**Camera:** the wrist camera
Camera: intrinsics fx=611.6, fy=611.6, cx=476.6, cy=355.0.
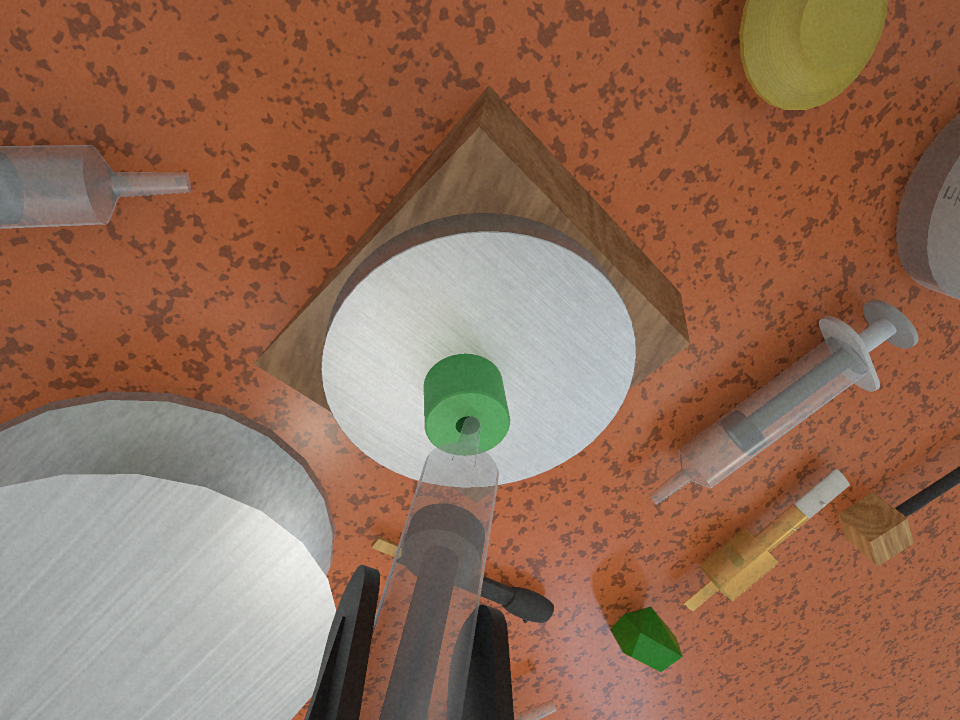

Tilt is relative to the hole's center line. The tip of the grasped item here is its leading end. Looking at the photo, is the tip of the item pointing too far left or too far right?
It's pointing too far right.
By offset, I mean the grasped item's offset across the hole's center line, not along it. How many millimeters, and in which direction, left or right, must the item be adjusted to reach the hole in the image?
1.2 mm, left
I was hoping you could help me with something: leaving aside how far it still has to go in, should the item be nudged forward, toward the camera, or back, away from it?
back
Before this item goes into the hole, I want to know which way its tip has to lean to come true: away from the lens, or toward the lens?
Toward the lens
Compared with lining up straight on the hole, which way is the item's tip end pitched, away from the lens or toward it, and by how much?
Away from the lens, 6°
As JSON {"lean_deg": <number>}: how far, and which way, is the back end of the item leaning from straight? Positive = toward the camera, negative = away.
{"lean_deg": 6}
